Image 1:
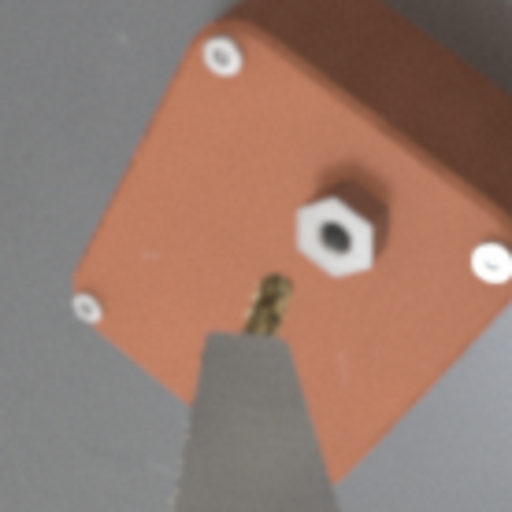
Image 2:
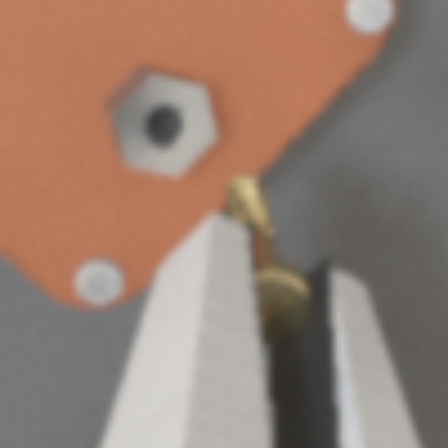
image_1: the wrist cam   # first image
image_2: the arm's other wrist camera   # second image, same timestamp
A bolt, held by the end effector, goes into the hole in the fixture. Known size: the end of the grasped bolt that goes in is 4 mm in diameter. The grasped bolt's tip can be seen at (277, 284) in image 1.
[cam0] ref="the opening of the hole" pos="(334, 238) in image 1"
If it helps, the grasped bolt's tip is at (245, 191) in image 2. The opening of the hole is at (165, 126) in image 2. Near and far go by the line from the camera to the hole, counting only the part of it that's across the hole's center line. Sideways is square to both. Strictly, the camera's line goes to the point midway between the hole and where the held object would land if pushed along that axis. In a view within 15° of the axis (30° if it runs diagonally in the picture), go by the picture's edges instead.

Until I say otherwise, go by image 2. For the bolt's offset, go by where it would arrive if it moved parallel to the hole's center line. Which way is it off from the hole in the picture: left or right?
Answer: Right
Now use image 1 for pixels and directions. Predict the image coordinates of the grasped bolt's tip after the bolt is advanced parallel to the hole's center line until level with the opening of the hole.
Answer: (342, 212)
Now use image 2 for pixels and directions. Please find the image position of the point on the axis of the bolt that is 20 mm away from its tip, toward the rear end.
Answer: (266, 302)
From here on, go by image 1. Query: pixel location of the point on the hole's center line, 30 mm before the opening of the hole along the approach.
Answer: (214, 372)
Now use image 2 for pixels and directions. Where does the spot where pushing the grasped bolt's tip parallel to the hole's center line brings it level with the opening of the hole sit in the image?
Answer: (199, 145)
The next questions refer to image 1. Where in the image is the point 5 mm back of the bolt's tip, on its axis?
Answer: (266, 314)
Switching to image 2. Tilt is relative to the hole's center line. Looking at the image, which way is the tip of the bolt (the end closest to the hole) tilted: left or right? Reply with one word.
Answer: right
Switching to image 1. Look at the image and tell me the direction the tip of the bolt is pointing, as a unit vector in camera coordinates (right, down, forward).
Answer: [0.29, -0.53, 0.80]
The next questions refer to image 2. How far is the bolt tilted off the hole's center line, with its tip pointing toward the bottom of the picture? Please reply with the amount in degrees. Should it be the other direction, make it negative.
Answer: -11
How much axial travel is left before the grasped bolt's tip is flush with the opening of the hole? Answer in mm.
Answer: 17.4 mm
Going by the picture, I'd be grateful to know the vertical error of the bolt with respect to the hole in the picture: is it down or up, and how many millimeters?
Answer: Down, 2.4 mm
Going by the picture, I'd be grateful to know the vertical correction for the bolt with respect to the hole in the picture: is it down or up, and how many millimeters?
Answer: Up, 2.4 mm
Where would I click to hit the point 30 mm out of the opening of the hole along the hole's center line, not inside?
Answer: (246, 210)
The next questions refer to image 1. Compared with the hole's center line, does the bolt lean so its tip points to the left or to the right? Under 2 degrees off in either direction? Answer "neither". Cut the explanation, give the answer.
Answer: left
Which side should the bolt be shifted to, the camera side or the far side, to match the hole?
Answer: The far side, 4.2 mm.
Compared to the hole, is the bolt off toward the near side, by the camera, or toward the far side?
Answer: Toward the near side, 4.2 mm.
